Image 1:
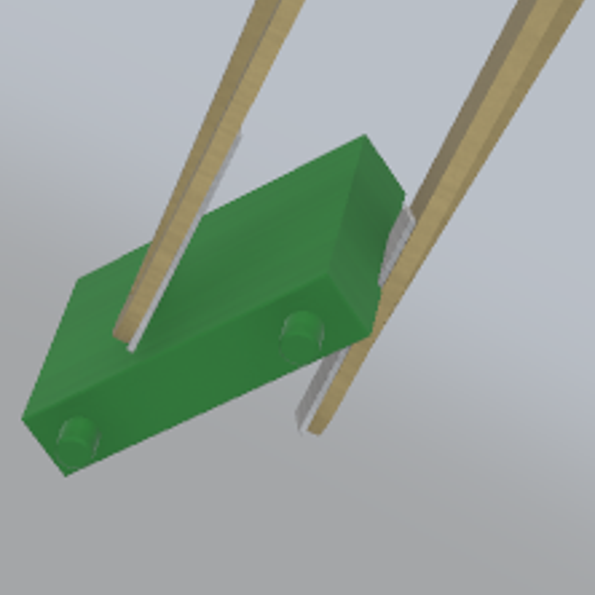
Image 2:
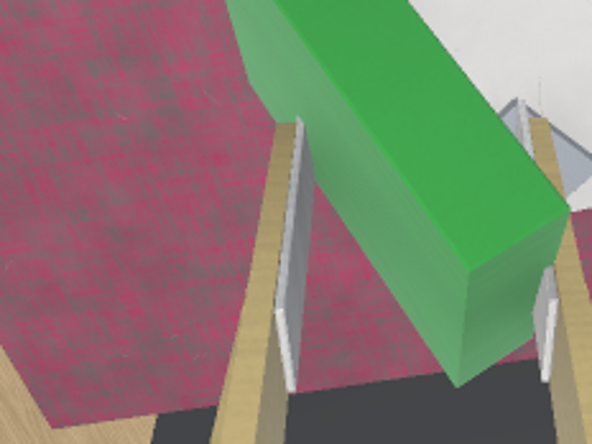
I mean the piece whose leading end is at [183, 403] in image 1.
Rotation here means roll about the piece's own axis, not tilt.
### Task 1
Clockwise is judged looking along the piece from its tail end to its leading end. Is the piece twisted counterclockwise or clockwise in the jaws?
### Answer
counterclockwise
